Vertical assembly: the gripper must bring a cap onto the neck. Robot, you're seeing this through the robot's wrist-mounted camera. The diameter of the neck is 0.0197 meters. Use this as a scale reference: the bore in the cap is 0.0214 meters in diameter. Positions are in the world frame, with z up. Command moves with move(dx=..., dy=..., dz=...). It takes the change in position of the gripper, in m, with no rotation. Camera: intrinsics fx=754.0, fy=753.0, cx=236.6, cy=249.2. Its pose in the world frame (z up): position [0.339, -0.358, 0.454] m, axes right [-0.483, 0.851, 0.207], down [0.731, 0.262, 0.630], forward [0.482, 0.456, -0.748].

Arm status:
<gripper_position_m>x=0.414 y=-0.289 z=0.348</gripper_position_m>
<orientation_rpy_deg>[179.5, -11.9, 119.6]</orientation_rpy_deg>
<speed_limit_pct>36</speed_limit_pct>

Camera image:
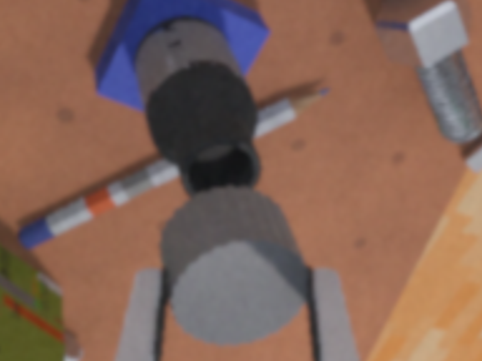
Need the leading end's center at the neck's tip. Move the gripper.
move(dx=0.000, dy=0.005, dz=-0.027)
